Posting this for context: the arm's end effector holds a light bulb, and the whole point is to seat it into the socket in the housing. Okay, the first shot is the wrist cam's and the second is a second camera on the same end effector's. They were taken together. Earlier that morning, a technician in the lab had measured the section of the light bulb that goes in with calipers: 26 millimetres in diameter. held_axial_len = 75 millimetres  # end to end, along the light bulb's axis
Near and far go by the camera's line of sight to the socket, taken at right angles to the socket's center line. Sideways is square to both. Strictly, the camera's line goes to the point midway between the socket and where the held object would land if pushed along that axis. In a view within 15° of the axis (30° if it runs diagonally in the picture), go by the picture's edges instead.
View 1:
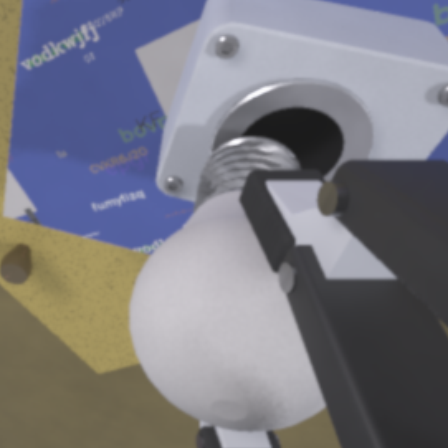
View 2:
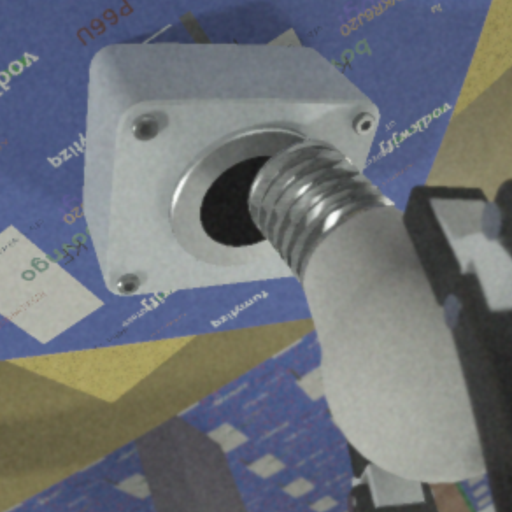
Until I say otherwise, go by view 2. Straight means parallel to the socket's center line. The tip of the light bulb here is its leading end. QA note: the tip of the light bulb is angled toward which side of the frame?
Left
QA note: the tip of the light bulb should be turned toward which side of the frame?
Right
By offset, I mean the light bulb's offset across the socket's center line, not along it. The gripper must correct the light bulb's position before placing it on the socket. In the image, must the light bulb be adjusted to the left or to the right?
To the left
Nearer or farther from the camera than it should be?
nearer
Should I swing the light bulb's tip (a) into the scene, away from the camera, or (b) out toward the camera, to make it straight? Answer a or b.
a
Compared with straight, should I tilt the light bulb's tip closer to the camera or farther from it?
Farther from the camera.
